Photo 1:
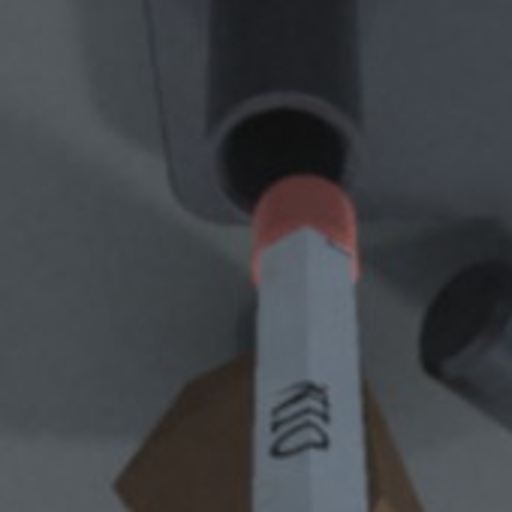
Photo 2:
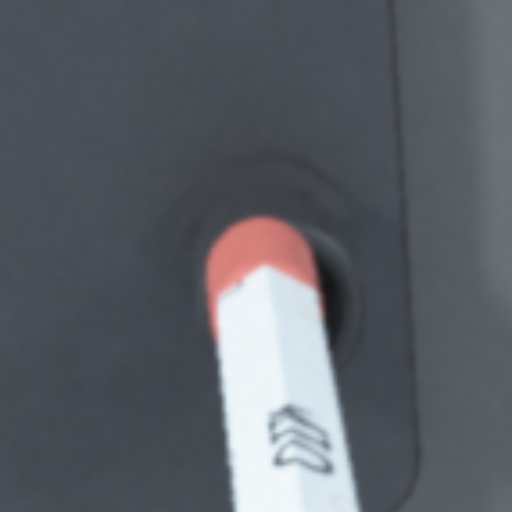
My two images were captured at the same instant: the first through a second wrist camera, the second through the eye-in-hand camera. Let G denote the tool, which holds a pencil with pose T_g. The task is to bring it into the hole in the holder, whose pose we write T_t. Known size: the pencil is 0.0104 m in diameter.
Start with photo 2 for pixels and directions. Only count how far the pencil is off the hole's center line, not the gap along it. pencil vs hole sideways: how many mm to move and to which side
2 mm, right
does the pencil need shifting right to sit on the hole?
yes
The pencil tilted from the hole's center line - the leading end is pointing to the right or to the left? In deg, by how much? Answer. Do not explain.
left, 1°
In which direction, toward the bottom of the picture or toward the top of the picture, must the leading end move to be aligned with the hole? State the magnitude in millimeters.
down, 5 mm
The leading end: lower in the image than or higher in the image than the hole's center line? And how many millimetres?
higher, 5 mm
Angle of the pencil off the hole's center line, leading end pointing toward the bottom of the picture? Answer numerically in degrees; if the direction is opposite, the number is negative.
-12
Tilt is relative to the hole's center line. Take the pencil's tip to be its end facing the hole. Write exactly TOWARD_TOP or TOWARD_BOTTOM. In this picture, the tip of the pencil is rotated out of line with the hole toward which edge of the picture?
TOWARD_TOP
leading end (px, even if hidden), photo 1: (304, 218)
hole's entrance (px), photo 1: (284, 166)
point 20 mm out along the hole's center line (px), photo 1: (285, 302)
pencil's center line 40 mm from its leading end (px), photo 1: (307, 442)
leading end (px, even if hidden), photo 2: (259, 269)
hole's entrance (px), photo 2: (281, 314)
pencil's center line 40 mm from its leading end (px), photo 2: (289, 472)
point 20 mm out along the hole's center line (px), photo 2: (293, 361)
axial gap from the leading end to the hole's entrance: 2 mm
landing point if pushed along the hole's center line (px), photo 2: (258, 264)
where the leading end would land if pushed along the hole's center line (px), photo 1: (304, 204)
